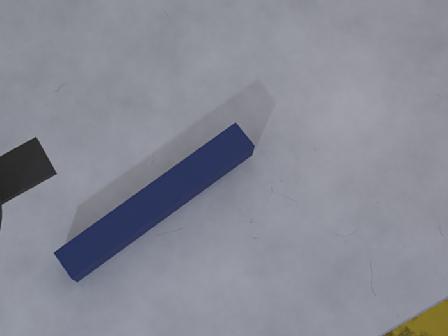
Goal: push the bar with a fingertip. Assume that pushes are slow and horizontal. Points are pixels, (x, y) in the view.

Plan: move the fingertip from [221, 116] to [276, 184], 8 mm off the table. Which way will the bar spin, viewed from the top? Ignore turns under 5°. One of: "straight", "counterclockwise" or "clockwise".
clockwise

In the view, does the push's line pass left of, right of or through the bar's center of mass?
Right of it

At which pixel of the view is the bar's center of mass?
[157, 201]
